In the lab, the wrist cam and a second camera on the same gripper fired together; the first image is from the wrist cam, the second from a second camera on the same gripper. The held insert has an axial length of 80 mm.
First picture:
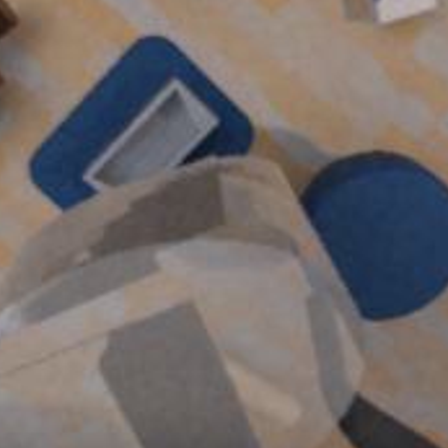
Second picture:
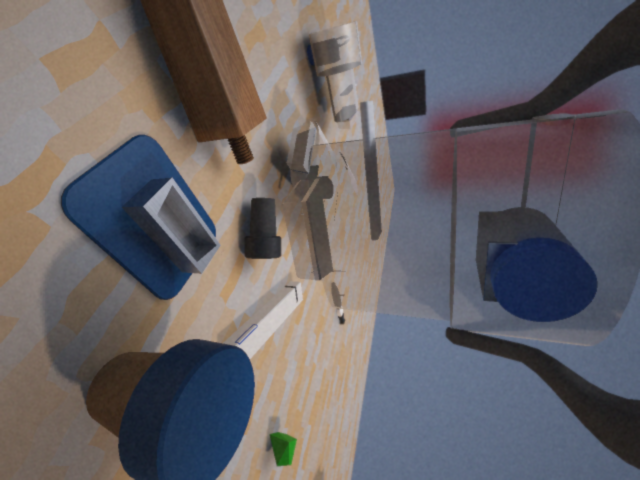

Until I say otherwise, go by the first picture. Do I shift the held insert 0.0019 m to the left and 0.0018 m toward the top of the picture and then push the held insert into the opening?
No. Roll the held insert 21.8° anticlockwise, as seen from its tail end. Then make that move, and guide it straight in.
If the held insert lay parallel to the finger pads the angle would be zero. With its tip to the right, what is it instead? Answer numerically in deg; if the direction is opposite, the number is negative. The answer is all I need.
+0.2
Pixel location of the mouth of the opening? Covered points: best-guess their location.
(149, 149)
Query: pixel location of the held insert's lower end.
(154, 210)
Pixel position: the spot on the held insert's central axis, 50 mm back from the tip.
(150, 301)
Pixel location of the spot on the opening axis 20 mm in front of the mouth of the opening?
(148, 166)
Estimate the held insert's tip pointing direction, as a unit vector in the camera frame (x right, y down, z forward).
[0.00, -0.37, 0.93]
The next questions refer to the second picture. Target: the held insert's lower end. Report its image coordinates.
(297, 234)
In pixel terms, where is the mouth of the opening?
(187, 228)
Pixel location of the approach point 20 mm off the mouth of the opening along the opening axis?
(226, 228)
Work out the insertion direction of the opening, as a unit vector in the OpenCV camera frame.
[-0.93, -0.02, 0.38]
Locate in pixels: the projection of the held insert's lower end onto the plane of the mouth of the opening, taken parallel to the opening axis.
(184, 233)
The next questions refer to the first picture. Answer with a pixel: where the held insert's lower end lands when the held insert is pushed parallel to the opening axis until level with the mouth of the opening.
(156, 155)
